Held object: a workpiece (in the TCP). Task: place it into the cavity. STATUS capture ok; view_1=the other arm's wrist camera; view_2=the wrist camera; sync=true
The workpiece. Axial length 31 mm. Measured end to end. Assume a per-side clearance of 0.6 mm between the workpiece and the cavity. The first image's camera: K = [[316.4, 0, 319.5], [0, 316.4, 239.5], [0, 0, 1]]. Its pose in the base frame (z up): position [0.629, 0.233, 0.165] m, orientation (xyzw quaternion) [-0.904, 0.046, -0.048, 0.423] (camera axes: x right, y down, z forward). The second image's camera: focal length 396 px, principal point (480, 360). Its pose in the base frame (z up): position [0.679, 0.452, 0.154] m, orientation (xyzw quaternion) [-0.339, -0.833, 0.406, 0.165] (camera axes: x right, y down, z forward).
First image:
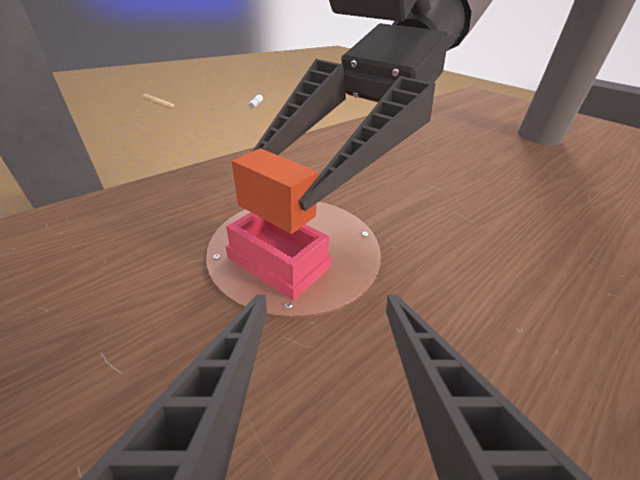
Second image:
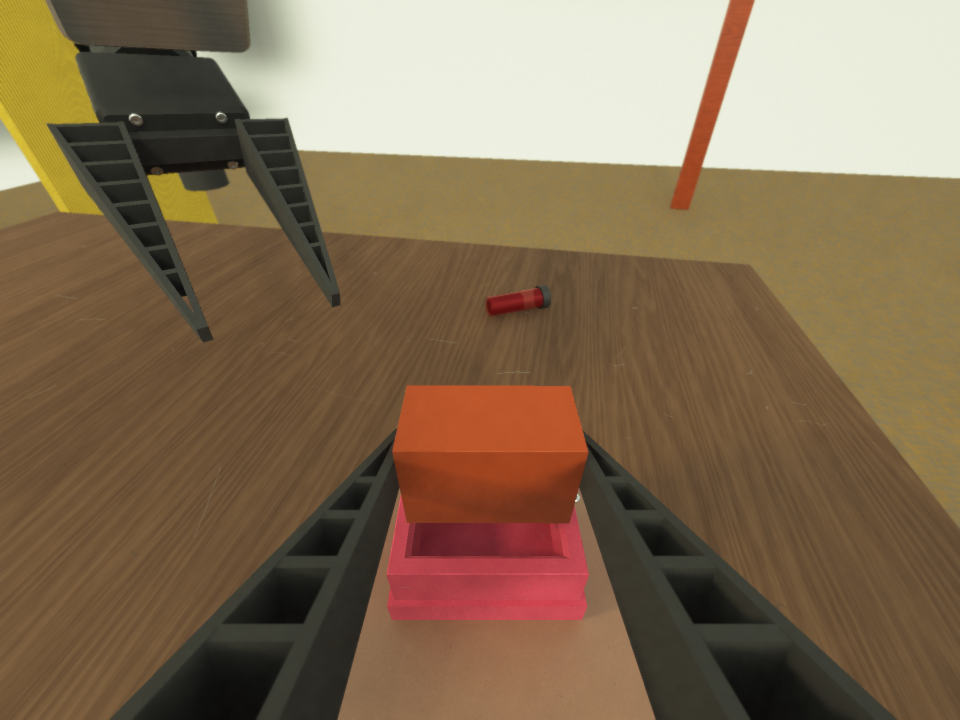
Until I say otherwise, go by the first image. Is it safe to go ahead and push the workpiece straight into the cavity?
Yes. It's lined up and straight, so guide it straight in.
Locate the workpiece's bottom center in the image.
(276, 211)
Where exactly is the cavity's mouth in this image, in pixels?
(277, 230)
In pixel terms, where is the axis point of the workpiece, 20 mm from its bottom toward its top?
(274, 183)
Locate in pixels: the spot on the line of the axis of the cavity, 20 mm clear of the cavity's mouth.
(276, 206)
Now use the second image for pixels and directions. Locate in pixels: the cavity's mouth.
(486, 516)
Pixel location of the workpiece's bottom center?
(487, 487)
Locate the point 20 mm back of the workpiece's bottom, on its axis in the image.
(488, 444)
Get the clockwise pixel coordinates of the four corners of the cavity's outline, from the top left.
(420, 484), (552, 484), (564, 553), (410, 553)
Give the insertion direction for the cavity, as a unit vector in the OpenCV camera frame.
[0.00, 0.79, 0.62]
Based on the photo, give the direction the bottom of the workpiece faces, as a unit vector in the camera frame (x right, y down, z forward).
[0.00, 0.79, 0.61]
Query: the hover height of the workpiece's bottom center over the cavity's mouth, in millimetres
16.2
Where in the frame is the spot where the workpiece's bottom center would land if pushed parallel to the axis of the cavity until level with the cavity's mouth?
(487, 516)
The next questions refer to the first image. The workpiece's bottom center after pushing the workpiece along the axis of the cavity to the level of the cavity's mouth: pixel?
(277, 230)
